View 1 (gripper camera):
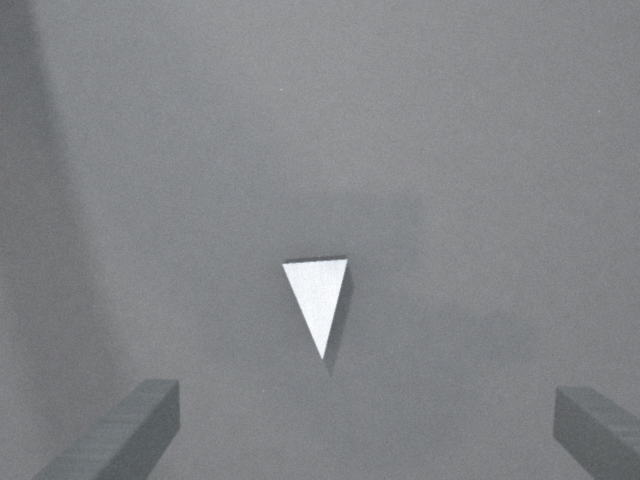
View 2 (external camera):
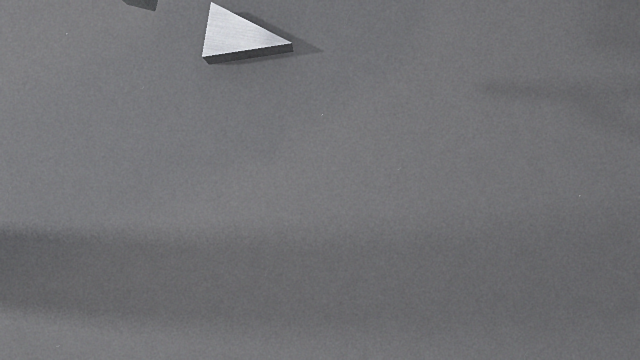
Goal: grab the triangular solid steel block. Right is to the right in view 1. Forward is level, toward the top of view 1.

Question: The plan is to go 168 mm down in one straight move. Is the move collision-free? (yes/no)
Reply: yes
